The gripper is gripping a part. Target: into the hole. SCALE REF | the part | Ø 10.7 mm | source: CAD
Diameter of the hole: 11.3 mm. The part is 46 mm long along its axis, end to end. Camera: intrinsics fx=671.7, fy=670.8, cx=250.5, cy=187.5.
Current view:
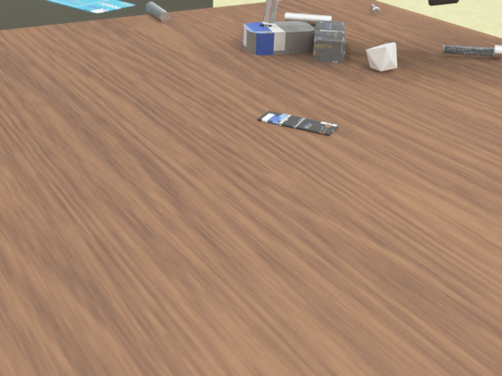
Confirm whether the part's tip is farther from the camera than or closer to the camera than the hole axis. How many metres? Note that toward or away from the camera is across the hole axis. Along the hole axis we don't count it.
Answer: Hard to tell from this view: probably between 0.0090 m closer and 0.0060 m farther. I'd look again from closer, or from another side.
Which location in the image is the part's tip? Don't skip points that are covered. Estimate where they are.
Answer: [268, 21]
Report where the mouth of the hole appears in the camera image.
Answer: [265, 25]
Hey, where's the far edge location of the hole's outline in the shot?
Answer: [265, 23]
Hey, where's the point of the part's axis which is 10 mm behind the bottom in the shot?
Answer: [270, 10]
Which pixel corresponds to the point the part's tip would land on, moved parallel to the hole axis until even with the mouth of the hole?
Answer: [268, 25]
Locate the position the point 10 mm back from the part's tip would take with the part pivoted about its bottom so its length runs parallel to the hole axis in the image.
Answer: [269, 10]
